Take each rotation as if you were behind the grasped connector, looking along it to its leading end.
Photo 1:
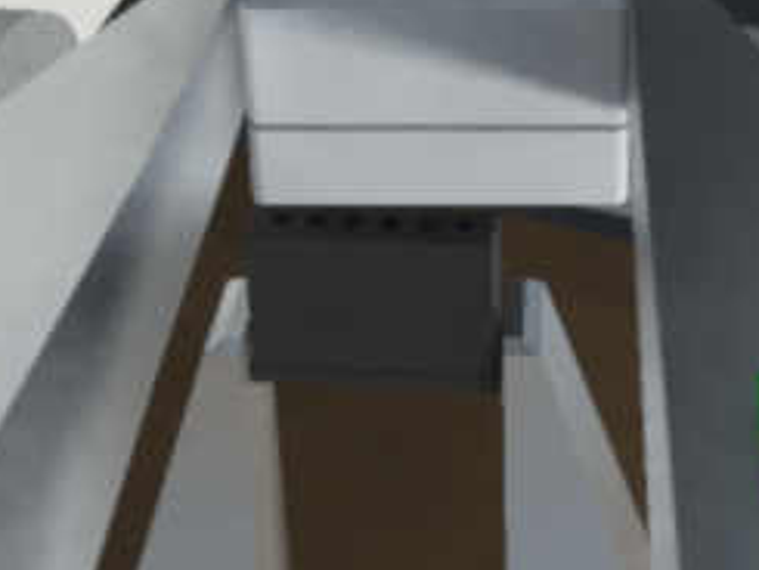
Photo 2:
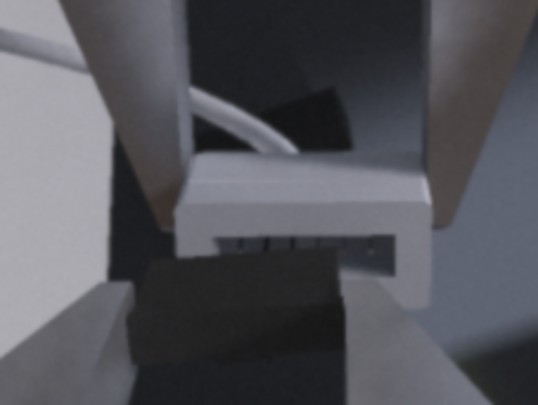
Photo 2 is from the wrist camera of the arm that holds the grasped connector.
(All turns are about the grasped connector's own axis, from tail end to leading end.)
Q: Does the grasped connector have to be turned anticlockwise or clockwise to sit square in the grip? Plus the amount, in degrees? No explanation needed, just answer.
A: 4 degrees clockwise
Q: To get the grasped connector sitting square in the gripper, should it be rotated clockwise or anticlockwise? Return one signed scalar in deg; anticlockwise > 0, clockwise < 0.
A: -4
